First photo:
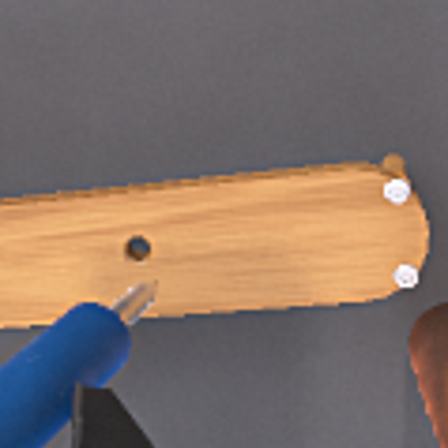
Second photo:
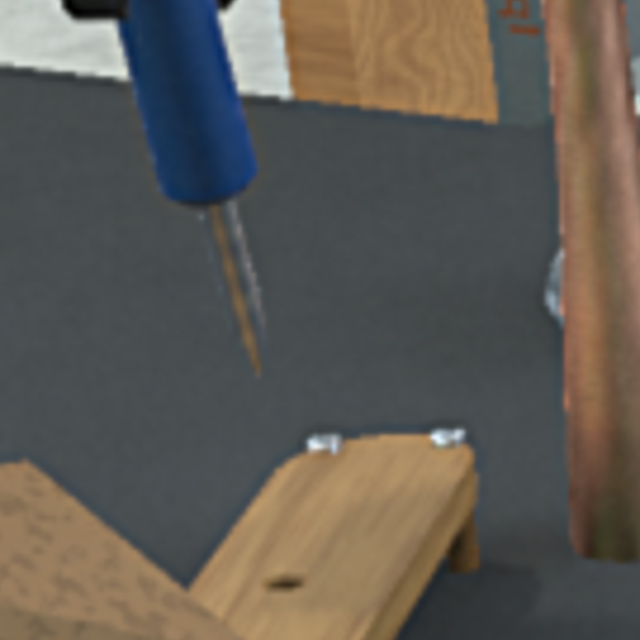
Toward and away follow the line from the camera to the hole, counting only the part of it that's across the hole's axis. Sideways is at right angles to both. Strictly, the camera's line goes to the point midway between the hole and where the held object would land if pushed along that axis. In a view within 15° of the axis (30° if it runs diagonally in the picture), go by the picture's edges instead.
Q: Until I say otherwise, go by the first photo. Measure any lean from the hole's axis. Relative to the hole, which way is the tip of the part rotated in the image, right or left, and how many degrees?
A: Right, 11 degrees

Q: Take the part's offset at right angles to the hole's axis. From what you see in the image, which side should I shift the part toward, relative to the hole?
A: The left

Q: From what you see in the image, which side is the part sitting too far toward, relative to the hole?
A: The right

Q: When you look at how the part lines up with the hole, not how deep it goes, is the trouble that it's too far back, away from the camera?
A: No

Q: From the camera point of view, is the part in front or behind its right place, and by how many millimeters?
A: In front, 6.8 mm
